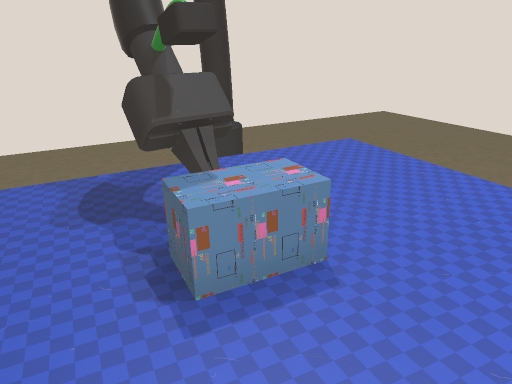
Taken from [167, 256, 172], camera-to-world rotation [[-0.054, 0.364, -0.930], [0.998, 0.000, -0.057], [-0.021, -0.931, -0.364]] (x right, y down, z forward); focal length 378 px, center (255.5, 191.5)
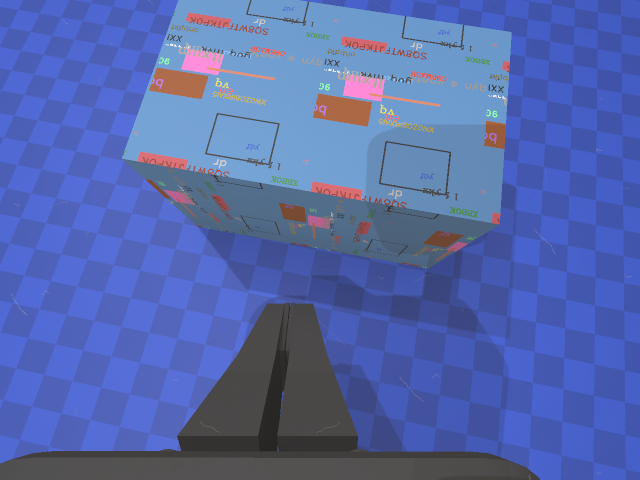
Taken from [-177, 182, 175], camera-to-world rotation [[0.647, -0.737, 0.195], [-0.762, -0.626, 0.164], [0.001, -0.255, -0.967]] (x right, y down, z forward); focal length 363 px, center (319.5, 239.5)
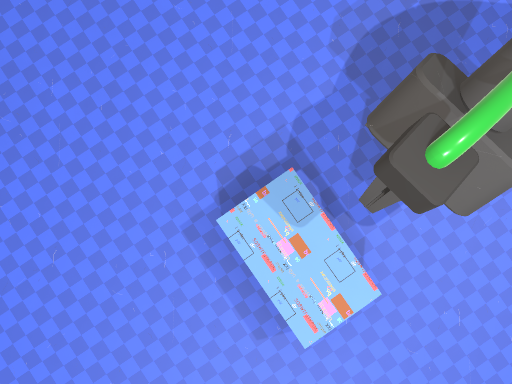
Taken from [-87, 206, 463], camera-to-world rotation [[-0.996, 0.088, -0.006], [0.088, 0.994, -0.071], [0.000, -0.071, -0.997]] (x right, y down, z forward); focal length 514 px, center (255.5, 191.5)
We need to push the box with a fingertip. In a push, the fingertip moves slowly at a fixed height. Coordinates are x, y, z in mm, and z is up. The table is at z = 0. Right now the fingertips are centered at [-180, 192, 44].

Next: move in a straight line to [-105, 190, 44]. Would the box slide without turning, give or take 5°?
No.

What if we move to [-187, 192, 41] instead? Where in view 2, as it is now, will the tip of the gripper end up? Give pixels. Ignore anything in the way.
[279, 336]

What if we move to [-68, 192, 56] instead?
[484, 90]

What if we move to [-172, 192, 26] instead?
[307, 308]
